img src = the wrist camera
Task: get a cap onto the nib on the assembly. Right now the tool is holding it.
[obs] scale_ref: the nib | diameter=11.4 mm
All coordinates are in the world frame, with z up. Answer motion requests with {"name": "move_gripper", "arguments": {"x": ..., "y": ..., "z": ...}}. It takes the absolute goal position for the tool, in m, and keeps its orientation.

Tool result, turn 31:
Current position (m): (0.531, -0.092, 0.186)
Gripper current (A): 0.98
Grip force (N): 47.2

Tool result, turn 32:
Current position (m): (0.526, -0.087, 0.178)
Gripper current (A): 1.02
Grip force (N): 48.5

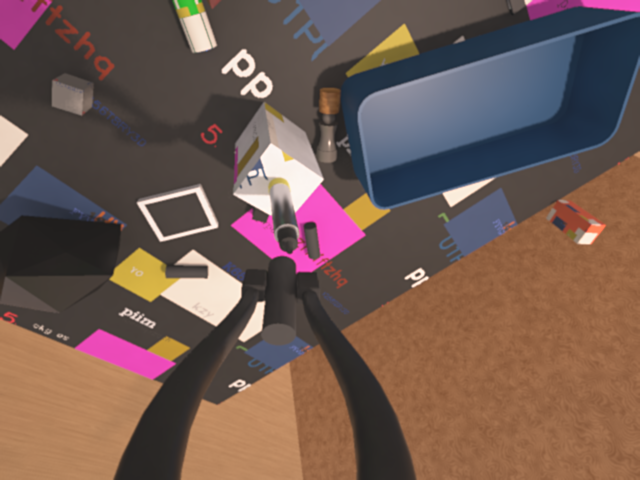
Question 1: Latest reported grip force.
48.5 N
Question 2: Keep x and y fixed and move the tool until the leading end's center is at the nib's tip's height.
{"name": "move_gripper", "arguments": {"x": 0.526, "y": -0.087, "z": 0.171}}
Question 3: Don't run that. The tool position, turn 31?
(0.531, -0.092, 0.186)
